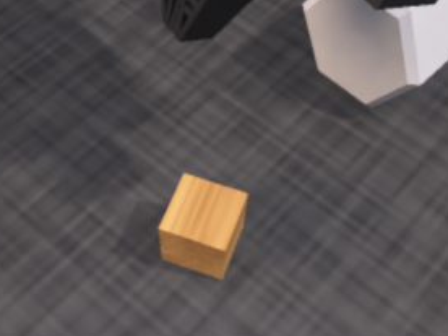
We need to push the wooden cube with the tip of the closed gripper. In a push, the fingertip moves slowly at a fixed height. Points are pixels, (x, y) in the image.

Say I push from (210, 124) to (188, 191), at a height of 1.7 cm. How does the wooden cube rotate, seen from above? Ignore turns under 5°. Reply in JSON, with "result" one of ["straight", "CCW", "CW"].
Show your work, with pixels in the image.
In the image, it goes mostly down.
The center of mass is at (203, 227). Projected to the push's height, it's at (203, 218).
The push's line passes left of the center of mass.
Pushing down, left of the center of mass, turns it counterclockwise.
Answer: {"result": "CCW"}
